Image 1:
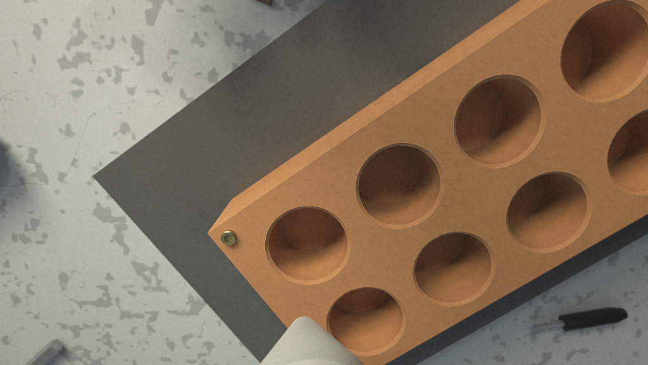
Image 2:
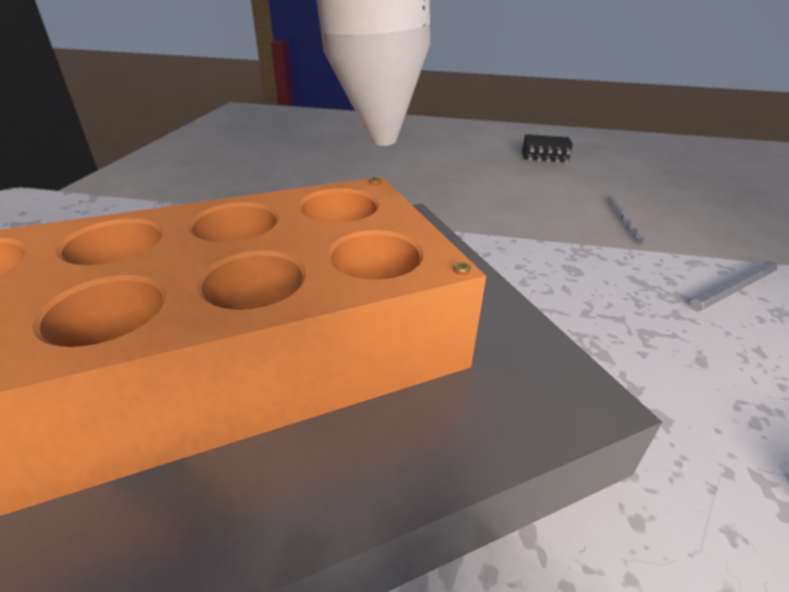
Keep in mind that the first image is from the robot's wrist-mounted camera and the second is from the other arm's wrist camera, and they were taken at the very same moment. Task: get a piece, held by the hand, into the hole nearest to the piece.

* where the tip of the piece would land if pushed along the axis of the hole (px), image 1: [306, 268]
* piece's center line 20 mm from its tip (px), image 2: [378, 68]
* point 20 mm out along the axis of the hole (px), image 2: [375, 195]
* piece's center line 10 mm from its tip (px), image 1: [305, 351]
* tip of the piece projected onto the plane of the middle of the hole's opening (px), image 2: [383, 240]
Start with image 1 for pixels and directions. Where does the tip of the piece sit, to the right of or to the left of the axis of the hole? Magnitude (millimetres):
0.2 mm left
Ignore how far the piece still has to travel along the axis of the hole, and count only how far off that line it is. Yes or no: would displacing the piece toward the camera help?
Yes
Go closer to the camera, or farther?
Closer.
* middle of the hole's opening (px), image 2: [375, 252]
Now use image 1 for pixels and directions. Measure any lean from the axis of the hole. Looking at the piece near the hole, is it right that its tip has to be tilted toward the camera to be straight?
Yes
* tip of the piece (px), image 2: [384, 141]
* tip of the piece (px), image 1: [303, 327]
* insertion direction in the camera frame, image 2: [-0.03, 0.81, 0.58]
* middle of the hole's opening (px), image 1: [308, 246]
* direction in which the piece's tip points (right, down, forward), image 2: [0.06, 0.80, 0.60]
